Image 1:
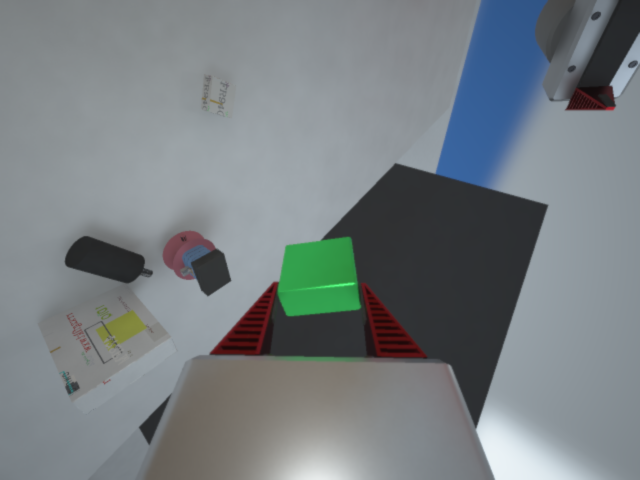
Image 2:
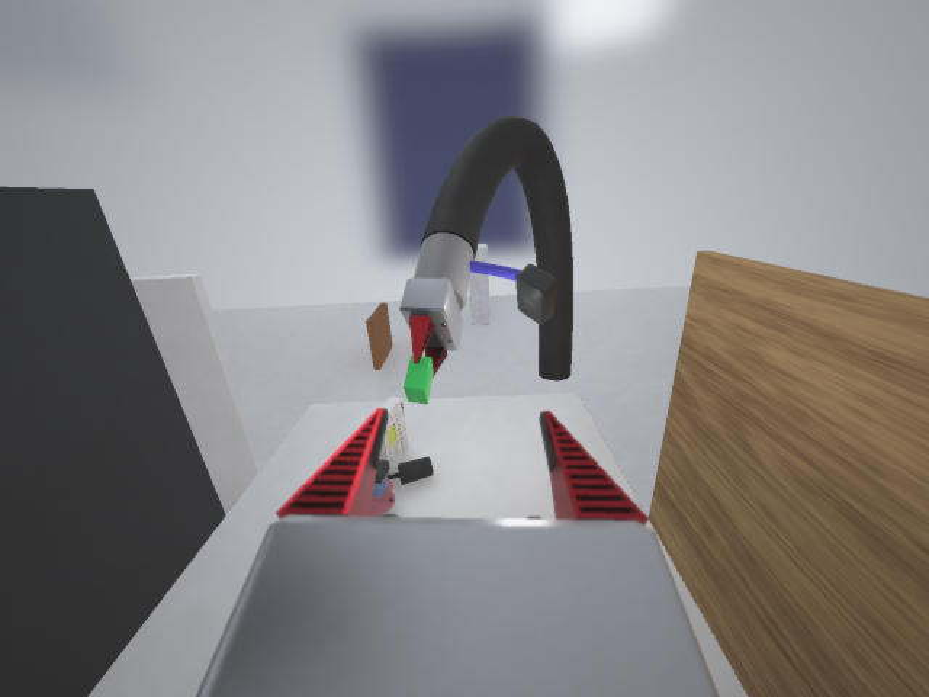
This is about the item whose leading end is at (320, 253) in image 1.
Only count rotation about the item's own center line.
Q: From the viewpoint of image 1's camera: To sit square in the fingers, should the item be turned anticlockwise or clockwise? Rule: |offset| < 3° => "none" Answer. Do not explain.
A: Clockwise

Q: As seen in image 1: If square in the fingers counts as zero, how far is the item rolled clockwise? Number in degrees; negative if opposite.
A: -11
